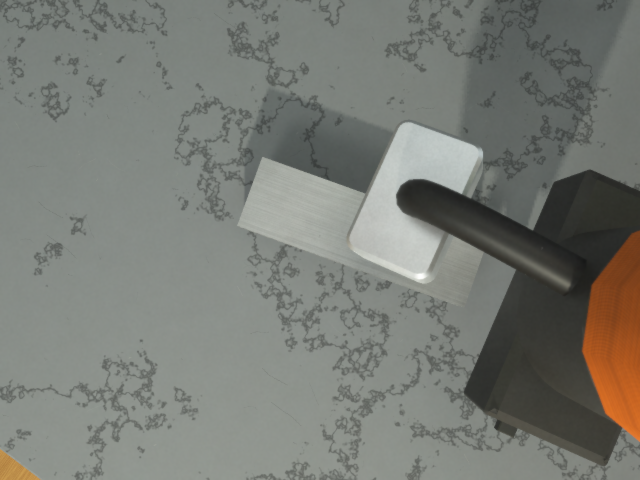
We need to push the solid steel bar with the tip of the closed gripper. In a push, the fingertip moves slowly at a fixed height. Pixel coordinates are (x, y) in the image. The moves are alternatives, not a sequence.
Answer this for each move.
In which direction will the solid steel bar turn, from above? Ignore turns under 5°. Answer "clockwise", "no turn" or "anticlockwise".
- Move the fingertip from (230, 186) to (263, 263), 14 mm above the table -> anticlockwise
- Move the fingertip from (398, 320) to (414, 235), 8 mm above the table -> anticlockwise
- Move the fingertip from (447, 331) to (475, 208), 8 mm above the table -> anticlockwise
